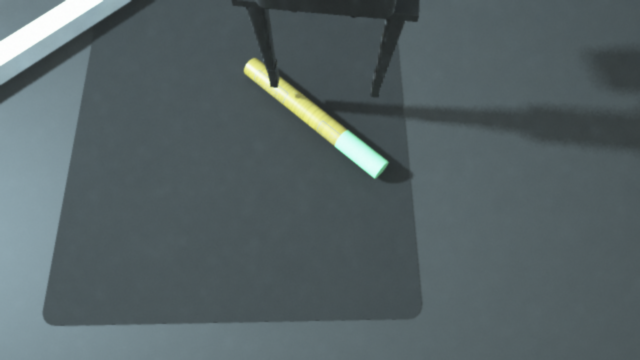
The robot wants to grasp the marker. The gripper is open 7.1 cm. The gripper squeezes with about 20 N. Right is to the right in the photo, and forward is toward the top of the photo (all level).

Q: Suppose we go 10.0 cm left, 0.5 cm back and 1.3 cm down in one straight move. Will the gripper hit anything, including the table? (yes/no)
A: no
